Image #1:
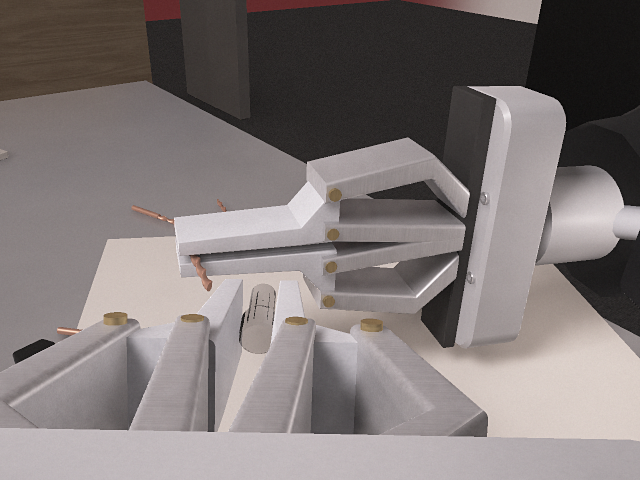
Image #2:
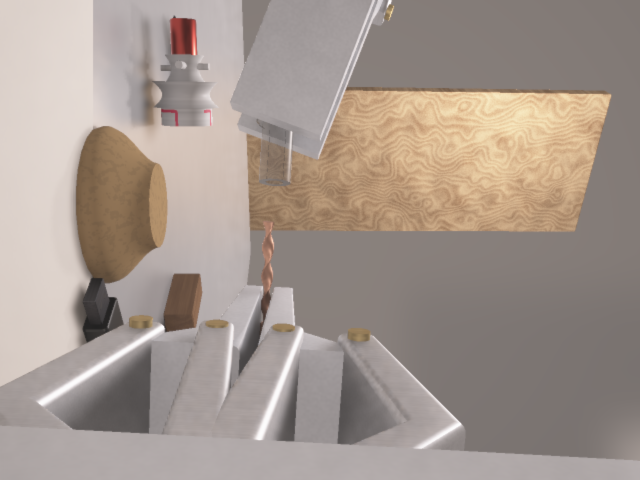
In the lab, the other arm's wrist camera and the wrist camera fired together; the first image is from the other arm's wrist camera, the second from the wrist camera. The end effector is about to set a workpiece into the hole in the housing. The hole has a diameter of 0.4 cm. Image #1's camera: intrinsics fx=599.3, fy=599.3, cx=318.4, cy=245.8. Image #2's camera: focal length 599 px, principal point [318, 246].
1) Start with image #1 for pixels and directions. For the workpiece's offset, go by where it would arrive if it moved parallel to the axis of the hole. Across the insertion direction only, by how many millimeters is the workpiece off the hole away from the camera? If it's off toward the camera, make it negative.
+5.3 mm
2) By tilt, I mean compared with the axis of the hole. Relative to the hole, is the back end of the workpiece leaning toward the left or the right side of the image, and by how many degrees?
Toward the left side, 22 degrees
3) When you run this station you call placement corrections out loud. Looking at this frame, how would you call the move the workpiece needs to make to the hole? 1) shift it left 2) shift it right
2
